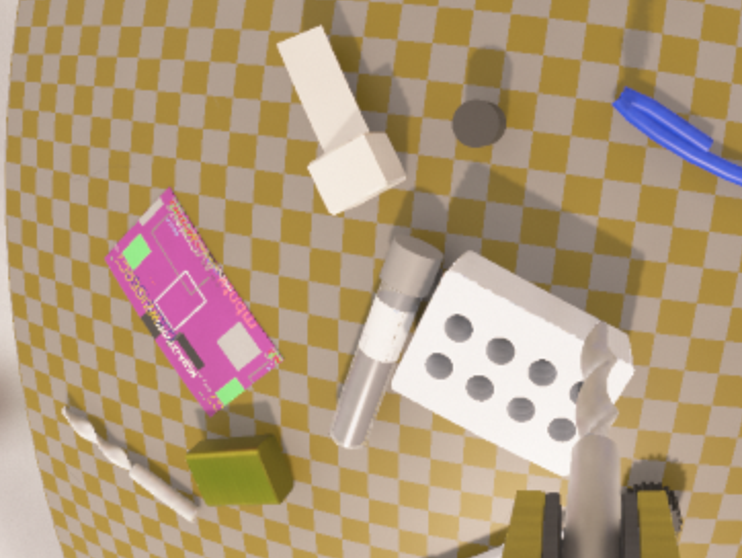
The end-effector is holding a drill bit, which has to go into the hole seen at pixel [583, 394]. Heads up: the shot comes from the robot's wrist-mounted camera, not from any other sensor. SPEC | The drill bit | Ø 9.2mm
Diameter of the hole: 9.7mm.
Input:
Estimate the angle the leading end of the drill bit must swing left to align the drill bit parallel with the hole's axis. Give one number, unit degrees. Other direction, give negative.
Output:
1
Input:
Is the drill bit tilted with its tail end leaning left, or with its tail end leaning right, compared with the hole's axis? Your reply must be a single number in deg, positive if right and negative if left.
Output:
-1
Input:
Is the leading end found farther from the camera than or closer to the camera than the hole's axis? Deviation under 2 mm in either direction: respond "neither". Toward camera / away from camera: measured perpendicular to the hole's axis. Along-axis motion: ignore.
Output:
Closer
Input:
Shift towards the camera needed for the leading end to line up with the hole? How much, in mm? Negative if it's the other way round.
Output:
-32
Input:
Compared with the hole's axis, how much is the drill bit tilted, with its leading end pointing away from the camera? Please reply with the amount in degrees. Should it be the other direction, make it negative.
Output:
-8
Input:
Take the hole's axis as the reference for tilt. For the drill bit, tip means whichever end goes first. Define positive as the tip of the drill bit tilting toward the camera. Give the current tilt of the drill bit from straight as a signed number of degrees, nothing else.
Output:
8
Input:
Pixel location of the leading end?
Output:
[599, 336]
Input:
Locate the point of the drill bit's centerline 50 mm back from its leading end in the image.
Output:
[595, 454]
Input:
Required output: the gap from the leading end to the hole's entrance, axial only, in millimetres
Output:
34 mm
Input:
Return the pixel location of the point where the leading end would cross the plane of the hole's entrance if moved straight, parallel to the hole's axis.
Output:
[598, 300]
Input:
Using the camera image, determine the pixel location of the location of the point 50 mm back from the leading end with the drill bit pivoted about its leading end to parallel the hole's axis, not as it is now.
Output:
[602, 424]
